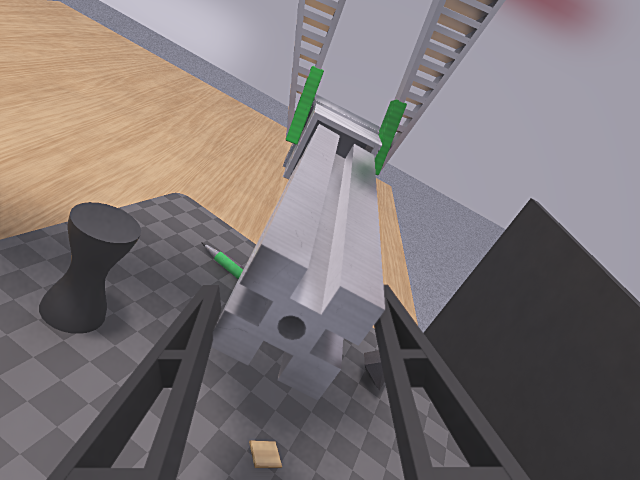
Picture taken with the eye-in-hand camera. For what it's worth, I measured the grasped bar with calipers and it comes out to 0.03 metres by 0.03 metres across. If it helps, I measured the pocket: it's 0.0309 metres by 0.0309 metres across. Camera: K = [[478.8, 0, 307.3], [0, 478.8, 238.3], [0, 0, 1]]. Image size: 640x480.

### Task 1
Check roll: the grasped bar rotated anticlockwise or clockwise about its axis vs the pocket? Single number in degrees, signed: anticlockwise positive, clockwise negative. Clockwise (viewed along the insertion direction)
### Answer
-2
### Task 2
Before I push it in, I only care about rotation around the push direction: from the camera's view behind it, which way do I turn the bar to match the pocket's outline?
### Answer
Counterclockwise
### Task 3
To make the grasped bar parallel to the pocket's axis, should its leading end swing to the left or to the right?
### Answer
left
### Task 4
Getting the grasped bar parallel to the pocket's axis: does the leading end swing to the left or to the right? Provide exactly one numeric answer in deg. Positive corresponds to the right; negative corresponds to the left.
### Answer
-3
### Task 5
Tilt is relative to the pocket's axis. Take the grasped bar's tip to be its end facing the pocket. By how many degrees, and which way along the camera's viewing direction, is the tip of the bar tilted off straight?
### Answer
2° away from the camera
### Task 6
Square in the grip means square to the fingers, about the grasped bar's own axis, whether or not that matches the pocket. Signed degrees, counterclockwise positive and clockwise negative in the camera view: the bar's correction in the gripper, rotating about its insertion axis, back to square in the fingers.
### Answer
28°
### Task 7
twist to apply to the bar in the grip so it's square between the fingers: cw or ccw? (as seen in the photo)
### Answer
ccw
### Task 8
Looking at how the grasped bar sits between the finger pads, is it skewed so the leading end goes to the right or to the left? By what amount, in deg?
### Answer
right, 6 degrees
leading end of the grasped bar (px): (331, 166)
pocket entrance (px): (331, 161)
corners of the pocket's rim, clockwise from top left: (317, 119), (373, 147), (344, 200), (290, 174)
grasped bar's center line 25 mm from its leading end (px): (327, 181)
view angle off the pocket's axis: 16 degrees
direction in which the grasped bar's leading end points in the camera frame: [0.11, -0.40, 0.91]
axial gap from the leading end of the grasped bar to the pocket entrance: 8.9 mm
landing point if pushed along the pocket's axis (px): (331, 161)
